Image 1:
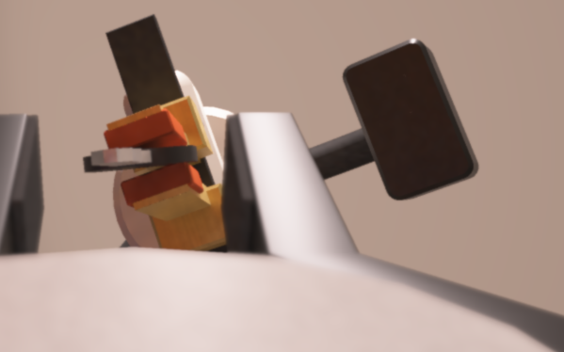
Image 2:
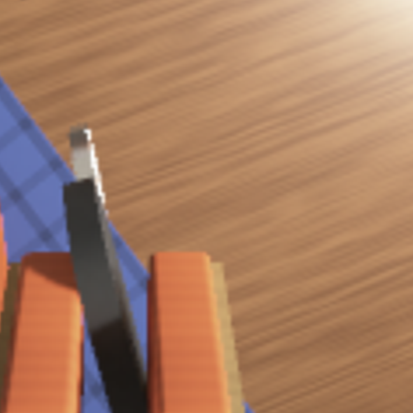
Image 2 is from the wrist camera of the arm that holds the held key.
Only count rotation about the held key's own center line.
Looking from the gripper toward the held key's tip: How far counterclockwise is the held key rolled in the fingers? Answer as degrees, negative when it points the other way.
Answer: 14
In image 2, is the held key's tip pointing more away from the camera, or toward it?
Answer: away
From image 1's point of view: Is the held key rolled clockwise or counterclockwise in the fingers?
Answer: clockwise
